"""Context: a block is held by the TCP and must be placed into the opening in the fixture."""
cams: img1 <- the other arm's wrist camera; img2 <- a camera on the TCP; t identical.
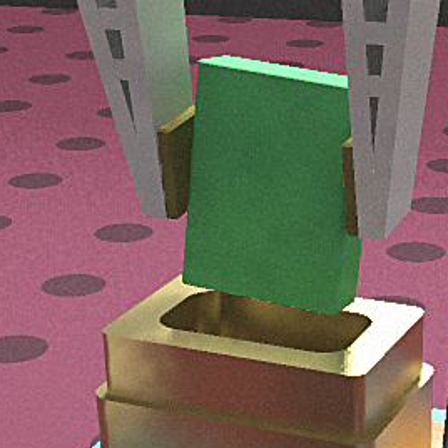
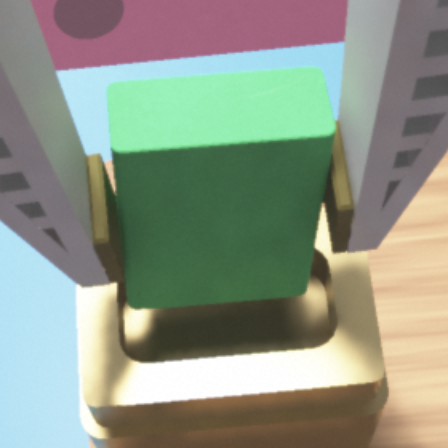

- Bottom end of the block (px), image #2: (214,271)
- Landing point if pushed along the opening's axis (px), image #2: (215,281)
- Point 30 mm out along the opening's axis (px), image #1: (261,154)
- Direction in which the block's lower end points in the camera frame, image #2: [0.01, 0.50, 0.86]

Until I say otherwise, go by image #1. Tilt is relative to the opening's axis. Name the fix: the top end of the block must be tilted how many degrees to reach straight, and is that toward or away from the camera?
5.8 degrees toward the camera
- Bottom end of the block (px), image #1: (268,292)
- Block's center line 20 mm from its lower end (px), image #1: (279,180)
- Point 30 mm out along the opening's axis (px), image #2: (219,216)
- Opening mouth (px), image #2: (225,302)

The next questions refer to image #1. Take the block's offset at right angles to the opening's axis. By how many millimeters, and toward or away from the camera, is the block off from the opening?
4.3 mm away from the camera.

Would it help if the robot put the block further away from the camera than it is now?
No
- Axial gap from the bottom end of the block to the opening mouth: 3.6 mm

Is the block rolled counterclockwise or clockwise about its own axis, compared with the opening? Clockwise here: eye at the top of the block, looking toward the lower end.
Counterclockwise

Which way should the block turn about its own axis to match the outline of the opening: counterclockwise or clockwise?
Clockwise
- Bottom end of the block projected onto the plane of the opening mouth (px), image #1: (269,311)

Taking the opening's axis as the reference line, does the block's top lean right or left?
Right
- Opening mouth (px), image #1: (266,320)

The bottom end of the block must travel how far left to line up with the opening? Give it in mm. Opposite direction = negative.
+0.6

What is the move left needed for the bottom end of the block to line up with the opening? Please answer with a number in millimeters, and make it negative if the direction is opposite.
+0.6
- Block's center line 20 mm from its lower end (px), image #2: (216,196)
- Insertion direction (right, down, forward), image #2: [0.06, 0.37, 0.93]

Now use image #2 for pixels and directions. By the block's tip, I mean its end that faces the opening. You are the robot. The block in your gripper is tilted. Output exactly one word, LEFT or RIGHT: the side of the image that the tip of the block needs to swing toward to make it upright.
RIGHT

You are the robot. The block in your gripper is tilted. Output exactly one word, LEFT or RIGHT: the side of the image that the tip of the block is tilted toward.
LEFT

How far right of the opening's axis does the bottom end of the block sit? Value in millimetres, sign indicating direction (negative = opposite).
-1.4

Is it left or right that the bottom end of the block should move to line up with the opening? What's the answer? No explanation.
Right

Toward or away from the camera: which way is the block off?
Away from the camera

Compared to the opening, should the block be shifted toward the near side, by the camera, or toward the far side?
Toward the near side, 4.1 mm.
